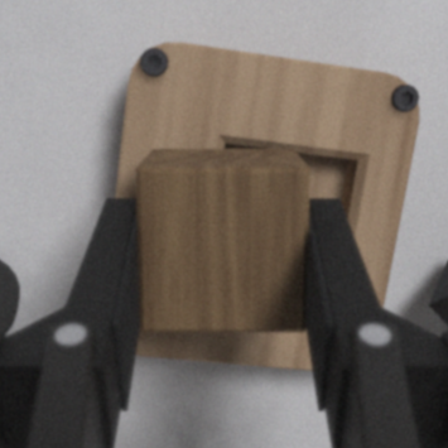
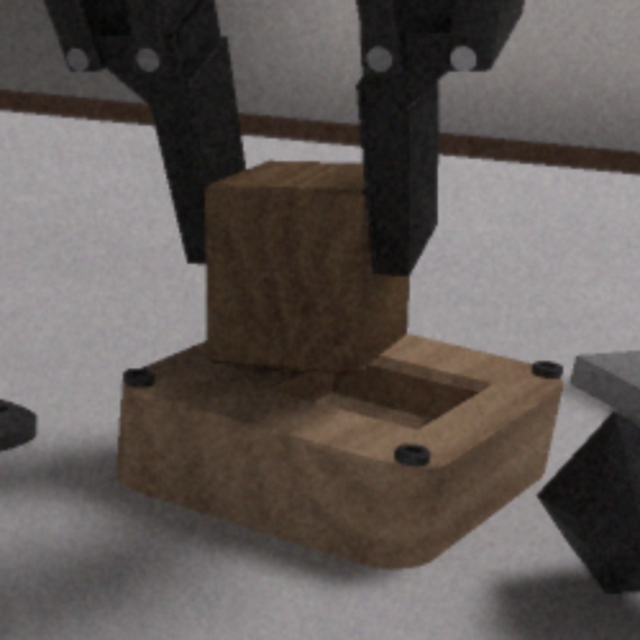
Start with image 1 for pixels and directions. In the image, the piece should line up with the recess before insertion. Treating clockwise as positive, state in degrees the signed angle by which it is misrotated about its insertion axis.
-7.9°

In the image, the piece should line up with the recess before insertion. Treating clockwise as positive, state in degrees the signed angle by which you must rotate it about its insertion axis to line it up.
+7.9°

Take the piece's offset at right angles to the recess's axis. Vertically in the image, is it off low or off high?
High

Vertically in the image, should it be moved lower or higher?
Lower

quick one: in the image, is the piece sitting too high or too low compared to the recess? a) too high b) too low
a

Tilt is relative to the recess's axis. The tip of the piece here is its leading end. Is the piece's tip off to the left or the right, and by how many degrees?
The right, 6.6°

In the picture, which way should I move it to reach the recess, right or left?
right
